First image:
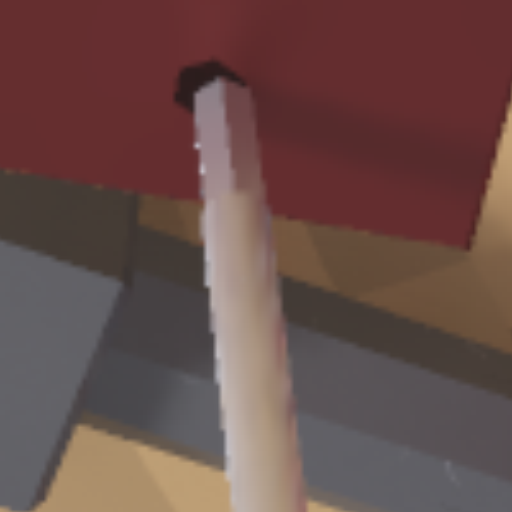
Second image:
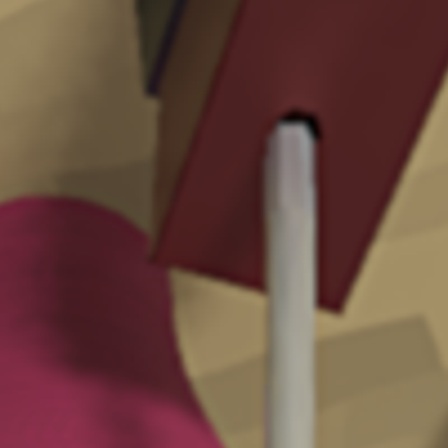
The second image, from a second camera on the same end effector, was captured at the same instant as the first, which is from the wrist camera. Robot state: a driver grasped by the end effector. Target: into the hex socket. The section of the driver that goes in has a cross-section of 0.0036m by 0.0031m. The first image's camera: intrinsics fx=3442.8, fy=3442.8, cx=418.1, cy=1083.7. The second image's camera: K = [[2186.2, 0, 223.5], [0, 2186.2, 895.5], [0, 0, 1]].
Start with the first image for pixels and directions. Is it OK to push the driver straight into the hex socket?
Not yet. Tilt the driver's back end 6° left, pivoting on its leading end. Twist it 13° clockwise, as seen from its back end. Shift the driver 0.8 mm left. Then guide it straight in.
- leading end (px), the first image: (222, 103)
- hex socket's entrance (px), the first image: (209, 90)
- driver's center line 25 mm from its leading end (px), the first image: (258, 409)
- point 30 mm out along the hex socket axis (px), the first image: (180, 471)
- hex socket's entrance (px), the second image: (298, 130)
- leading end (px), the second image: (290, 139)
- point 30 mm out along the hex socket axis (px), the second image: (300, 366)
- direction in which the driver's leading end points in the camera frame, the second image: [0.02, -0.85, 0.53]
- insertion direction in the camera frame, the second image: [0.02, -0.78, 0.63]
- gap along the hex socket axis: 0.3 mm
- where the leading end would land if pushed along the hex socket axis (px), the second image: (290, 137)
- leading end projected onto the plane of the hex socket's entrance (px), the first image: (223, 99)
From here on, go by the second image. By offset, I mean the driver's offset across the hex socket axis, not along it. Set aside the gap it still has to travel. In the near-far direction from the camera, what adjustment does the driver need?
Move it nearer the camera.
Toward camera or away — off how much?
0.6 mm away from the camera.
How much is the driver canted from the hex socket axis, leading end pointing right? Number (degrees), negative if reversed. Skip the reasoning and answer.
0
